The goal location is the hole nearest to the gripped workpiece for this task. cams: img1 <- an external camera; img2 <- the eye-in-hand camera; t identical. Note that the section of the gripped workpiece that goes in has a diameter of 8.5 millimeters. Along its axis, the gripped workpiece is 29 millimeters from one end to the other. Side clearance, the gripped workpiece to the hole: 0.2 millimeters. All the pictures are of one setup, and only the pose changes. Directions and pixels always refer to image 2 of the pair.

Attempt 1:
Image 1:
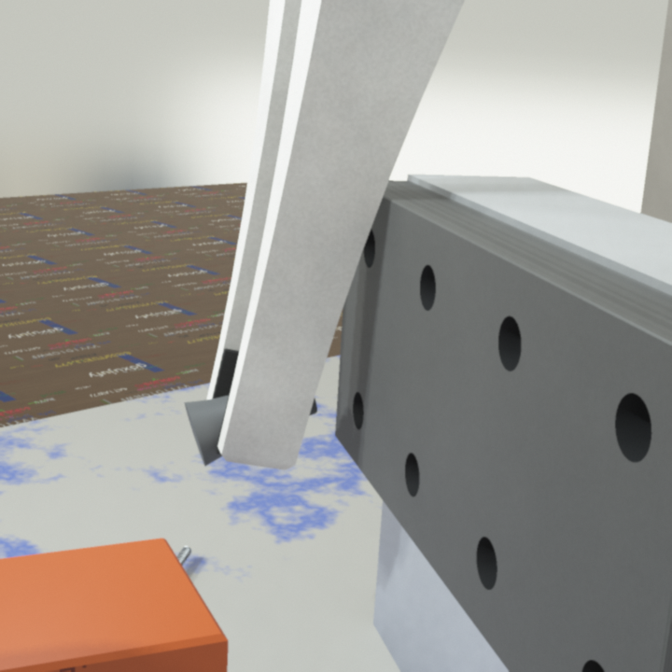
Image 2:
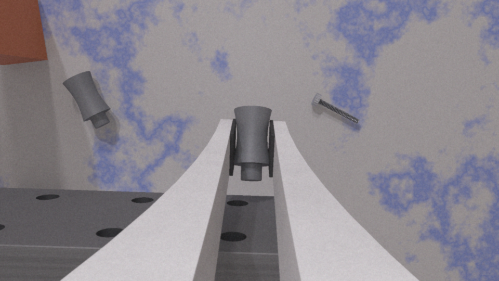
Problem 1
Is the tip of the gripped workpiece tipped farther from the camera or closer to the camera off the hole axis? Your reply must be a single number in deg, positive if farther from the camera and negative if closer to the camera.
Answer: -17
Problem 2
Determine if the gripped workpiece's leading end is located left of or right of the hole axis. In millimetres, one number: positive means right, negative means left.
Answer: 5.2
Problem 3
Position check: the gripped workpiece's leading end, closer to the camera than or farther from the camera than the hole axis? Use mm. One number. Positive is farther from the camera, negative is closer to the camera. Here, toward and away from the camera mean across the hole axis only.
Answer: -2.3
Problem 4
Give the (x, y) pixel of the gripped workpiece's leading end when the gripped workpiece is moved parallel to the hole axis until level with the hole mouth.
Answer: (250, 205)
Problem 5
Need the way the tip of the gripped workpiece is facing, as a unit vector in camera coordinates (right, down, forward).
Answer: [-0.03, 0.98, -0.18]

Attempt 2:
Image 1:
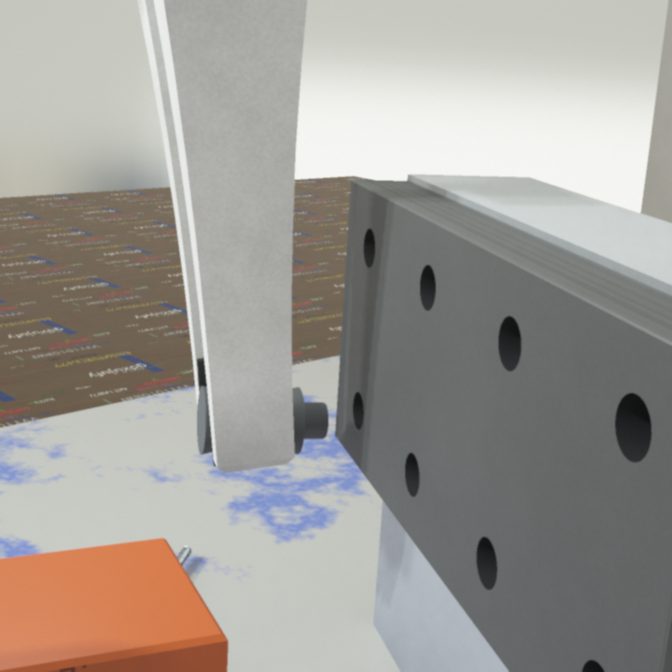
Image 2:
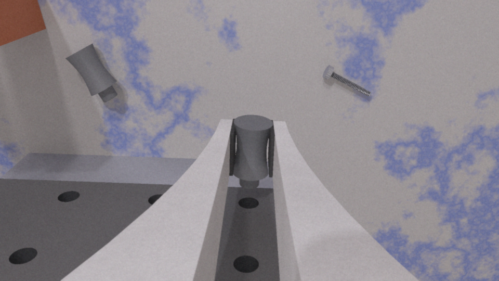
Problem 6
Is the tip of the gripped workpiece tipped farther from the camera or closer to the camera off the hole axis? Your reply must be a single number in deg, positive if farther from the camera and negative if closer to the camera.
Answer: 2
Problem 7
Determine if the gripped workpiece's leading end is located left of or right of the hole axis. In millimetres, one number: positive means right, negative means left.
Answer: 0.0
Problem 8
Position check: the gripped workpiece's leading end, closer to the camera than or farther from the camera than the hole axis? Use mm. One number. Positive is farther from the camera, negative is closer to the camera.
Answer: 2.1
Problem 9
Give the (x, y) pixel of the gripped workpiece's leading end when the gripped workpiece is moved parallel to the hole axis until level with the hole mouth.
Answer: (248, 200)
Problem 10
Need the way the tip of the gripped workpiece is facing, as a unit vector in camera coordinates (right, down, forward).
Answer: [-0.06, 0.90, 0.44]
